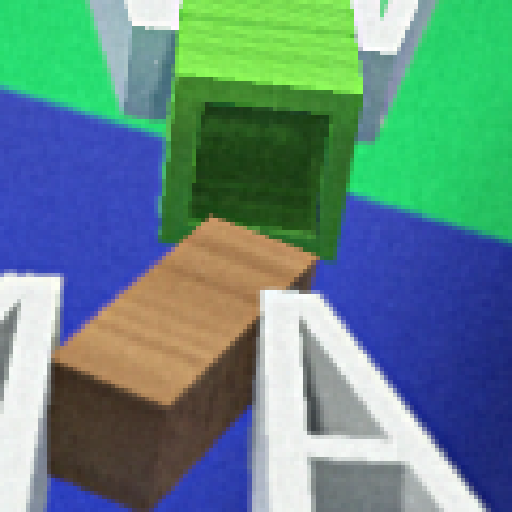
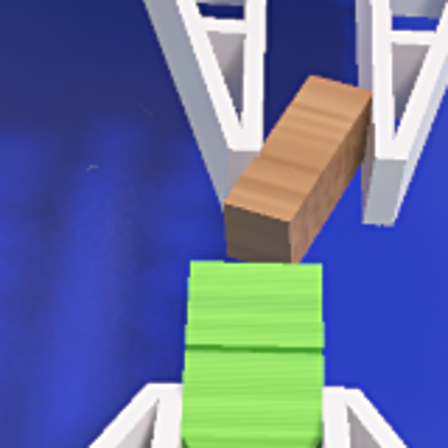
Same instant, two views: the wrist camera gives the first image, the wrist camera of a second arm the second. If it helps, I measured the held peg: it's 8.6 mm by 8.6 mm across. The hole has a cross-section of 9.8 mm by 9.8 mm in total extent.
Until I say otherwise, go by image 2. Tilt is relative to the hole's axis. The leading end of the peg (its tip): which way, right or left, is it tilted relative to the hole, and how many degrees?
Left, 24°
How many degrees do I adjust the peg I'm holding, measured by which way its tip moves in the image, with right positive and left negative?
24°
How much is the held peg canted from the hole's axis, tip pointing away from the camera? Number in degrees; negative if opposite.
-1
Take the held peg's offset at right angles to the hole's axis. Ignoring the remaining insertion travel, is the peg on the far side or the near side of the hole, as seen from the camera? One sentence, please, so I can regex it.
It is on the far side.
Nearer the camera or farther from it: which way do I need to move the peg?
Nearer the camera.
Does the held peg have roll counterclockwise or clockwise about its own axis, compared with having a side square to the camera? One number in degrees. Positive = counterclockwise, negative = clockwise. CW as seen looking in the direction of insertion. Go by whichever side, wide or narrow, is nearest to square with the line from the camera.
-26
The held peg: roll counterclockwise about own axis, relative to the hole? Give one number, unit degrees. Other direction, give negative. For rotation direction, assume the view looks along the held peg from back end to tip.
-4
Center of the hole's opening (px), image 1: (258, 170)
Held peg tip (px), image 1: (253, 288)
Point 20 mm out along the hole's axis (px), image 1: (261, 290)
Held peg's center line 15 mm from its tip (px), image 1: (164, 373)
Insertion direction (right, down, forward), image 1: [0.02, -0.56, 0.83]
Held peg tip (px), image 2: (257, 239)
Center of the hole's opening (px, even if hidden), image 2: (255, 307)
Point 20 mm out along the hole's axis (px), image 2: (258, 180)
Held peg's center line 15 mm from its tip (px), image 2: (309, 160)
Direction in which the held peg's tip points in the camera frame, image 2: [-0.44, 0.76, -0.48]
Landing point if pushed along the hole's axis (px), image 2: (255, 326)
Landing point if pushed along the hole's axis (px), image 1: (252, 208)
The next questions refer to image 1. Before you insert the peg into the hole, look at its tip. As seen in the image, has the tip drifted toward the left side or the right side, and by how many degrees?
The right side, 24 degrees
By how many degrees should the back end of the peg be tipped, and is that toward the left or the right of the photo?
24°, toward the right.
